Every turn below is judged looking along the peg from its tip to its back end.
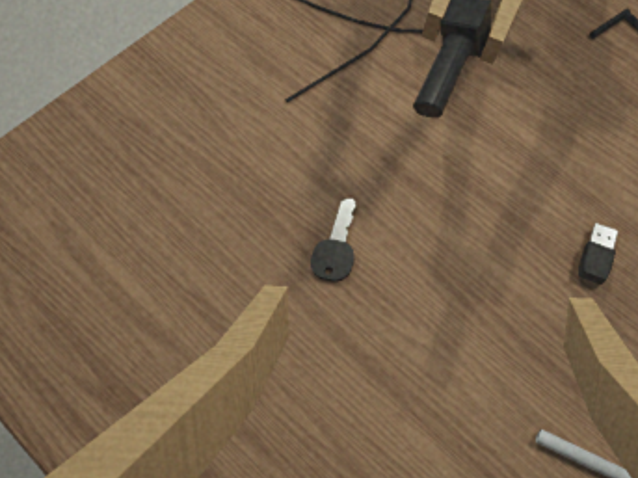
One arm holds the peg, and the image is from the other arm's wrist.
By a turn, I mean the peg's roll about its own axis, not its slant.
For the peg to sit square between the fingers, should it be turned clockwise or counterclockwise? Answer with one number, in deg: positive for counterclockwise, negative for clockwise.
-18
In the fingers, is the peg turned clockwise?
No
